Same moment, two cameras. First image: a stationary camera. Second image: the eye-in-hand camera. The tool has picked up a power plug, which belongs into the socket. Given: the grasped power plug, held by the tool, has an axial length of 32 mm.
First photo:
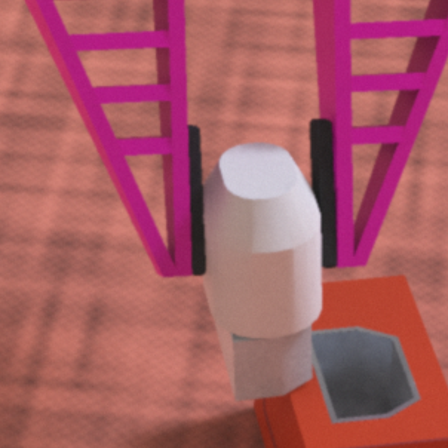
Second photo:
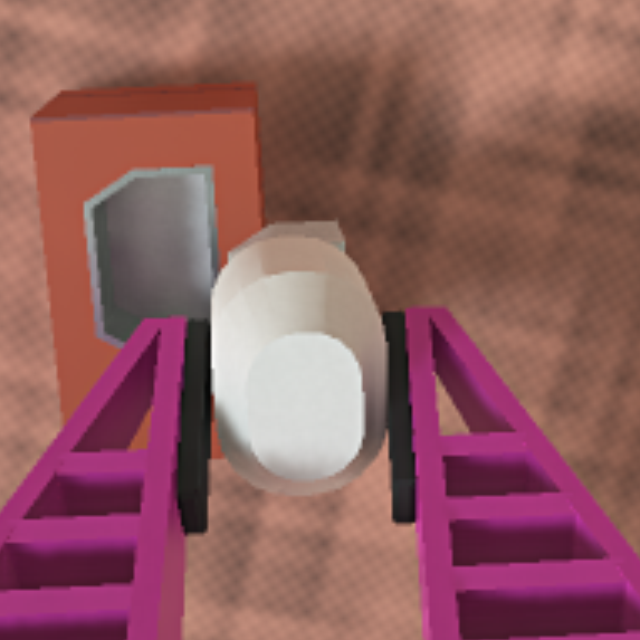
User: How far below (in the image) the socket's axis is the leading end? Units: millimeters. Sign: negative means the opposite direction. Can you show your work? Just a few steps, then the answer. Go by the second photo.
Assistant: Leading end at (286, 310), socket at (155, 267)
Gap along the axis ≈ 0.4 mm
Pushed straight in, it lands at (286, 308)
Its miss has a component of 45.2 px down in the image
Scale that way ≈ 9.32 px/mm
Offset = 45.2 / 9.32 = 4.8 mm
=> 4.8

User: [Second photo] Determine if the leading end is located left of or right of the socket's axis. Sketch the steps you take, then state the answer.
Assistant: Leading end at (286, 310), socket at (155, 267)
Gap along the axis ≈ 0.4 mm
Pushed straight in, it lands at (286, 308)
Its miss has a component of 129.2 px right
Scale that way ≈ 9.73 px/mm
Offset = 129.2 / 9.73 = 13.3 mm
=> right

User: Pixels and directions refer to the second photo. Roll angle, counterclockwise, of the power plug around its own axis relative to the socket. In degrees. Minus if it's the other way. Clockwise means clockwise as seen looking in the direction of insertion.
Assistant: -1

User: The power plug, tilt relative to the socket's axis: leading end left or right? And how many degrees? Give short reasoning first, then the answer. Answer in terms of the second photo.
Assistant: Leading end at (286, 310)
30 mm back along its center line: (304, 401)
If it were straight, that would be at (287, 402)
The difference has a component of 17.2 px right
At about 11.77 px/mm, that's 17.2 / 11.77 = 1.5 mm
Its rear end leans asin(1.5 / 30) = 3° that way, so its leading end points left
=> 3 degrees left
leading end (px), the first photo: (263, 355)
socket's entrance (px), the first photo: (363, 372)
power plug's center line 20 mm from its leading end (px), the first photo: (260, 241)
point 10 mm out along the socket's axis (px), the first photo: (366, 315)
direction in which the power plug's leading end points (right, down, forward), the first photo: [0.04, 0.79, 0.61]
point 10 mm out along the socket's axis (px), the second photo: (146, 291)
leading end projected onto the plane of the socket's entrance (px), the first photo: (263, 358)
